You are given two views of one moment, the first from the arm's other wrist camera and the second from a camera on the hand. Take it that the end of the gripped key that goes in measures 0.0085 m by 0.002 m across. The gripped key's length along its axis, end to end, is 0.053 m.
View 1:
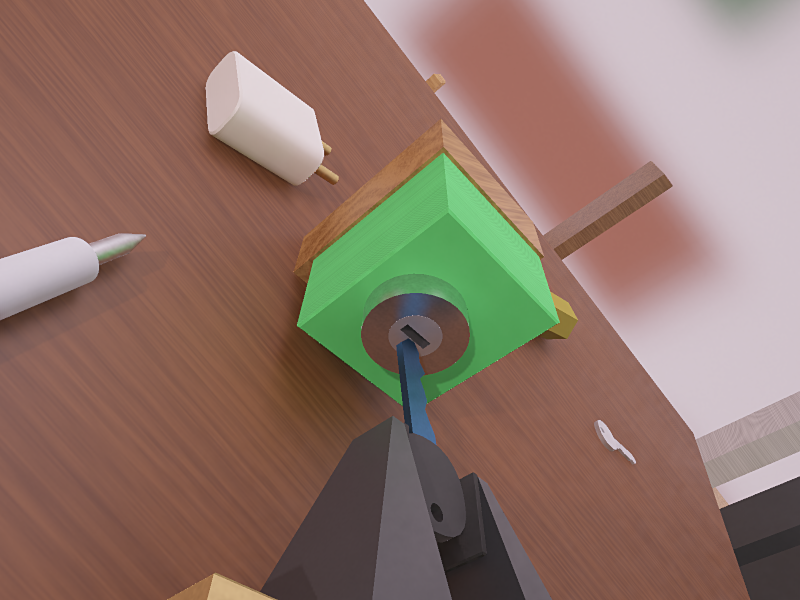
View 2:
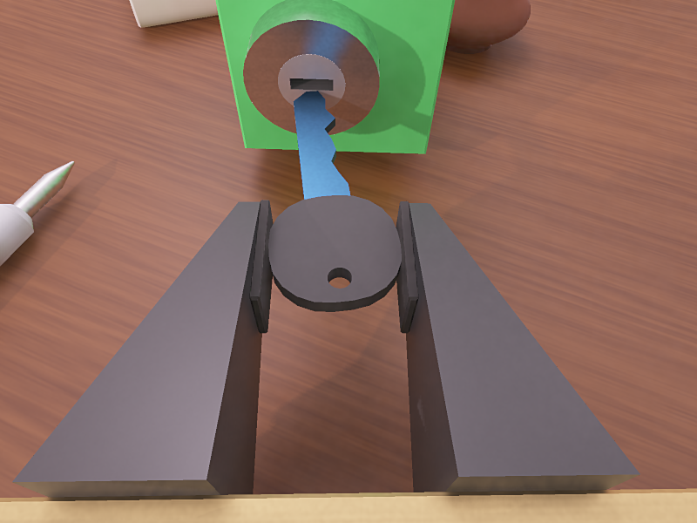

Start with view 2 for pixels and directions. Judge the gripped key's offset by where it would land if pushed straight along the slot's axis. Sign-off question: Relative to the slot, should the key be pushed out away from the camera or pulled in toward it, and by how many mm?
In toward the camera, 2.5 mm

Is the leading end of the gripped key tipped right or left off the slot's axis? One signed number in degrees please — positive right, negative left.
-9

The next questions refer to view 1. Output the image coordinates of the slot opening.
(415, 336)

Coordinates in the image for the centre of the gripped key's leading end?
(408, 342)

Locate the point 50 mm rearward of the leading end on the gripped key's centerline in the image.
(432, 522)

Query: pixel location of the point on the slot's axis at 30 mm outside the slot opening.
(415, 423)

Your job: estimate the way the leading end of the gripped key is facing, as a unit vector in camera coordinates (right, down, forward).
[-0.10, -0.68, 0.73]

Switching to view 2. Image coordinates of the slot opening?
(311, 84)

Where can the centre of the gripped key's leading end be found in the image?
(312, 95)

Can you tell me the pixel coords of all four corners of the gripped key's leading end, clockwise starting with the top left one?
(306, 91), (317, 90), (318, 98), (306, 99)

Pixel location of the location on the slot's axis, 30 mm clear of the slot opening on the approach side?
(300, 188)

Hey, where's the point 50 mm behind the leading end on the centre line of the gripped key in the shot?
(340, 290)

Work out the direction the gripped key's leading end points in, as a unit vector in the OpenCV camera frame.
[-0.14, -0.81, 0.57]

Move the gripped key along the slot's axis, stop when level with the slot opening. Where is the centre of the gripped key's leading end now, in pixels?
(312, 94)

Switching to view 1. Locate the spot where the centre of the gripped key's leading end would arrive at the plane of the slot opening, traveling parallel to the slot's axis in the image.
(408, 341)

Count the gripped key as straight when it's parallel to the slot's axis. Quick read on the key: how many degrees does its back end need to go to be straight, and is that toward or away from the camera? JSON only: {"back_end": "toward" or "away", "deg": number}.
{"back_end": "toward", "deg": 7}
